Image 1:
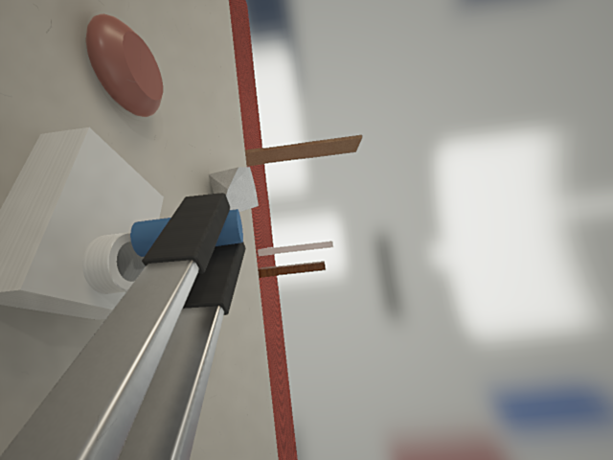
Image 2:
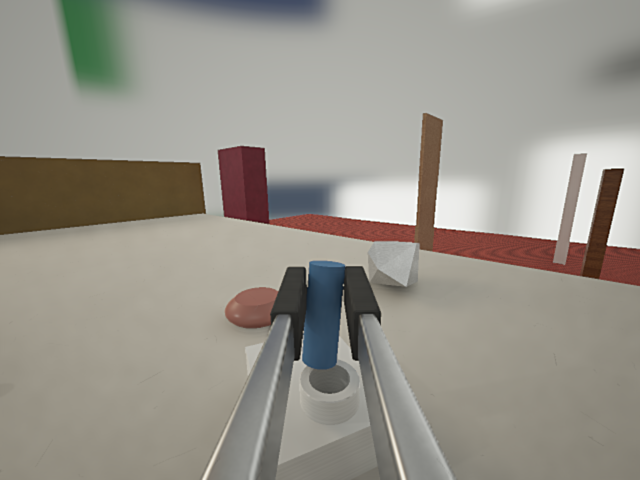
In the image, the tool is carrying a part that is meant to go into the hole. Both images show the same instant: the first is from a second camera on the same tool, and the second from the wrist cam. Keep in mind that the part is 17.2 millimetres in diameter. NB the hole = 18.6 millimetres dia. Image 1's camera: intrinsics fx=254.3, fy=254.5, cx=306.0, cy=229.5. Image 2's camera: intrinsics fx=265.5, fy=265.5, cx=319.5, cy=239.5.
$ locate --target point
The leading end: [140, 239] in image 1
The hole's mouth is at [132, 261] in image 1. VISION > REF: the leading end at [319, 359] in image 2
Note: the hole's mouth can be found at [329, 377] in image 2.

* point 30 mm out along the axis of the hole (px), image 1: [195, 254]
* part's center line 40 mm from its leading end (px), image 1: [225, 227]
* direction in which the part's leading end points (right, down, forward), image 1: [-0.98, 0.14, -0.13]
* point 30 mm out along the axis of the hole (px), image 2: [328, 317]
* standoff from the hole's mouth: 2 mm
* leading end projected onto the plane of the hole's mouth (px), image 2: [319, 362]
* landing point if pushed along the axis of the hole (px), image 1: [137, 239]
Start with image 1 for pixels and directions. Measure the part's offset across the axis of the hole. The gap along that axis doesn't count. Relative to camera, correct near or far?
Near
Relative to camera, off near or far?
Far
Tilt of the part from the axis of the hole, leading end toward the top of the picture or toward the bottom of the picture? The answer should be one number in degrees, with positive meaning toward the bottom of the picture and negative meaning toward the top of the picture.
1
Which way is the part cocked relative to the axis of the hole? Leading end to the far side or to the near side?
near side
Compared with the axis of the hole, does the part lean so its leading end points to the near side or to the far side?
near side
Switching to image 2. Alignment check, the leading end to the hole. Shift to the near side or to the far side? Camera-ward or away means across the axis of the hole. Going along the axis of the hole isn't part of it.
near side
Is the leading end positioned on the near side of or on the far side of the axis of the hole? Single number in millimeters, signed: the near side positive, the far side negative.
-10
